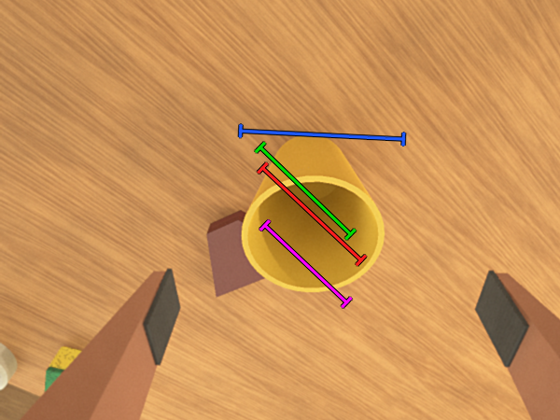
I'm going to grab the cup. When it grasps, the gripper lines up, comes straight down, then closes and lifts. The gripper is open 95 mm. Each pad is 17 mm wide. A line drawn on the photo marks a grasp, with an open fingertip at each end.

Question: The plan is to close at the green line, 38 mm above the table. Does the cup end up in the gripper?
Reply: Yes.
